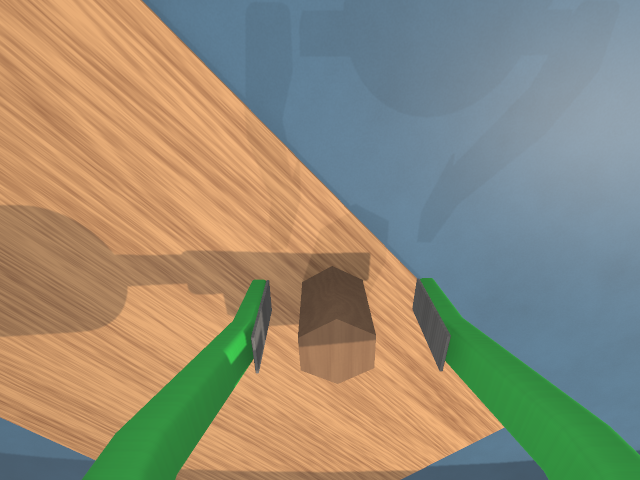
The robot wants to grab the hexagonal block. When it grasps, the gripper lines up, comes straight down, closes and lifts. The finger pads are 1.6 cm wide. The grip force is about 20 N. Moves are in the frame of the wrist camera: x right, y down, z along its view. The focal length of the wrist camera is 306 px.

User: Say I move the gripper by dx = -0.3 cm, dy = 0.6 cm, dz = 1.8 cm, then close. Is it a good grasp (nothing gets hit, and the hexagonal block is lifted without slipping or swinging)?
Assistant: Yes
